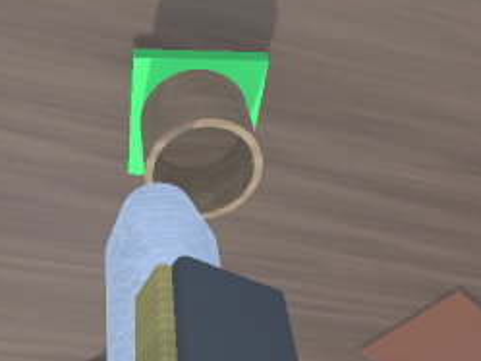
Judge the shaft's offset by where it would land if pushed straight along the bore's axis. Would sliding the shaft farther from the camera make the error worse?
No
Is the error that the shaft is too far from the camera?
No
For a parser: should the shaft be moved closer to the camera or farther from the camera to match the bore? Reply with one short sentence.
It should be moved farther from the camera.
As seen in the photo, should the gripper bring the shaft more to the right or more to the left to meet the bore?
It should bring it more to the right.
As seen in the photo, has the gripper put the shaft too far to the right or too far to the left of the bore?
It has put it too far to the left.
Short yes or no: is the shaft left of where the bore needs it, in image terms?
Yes
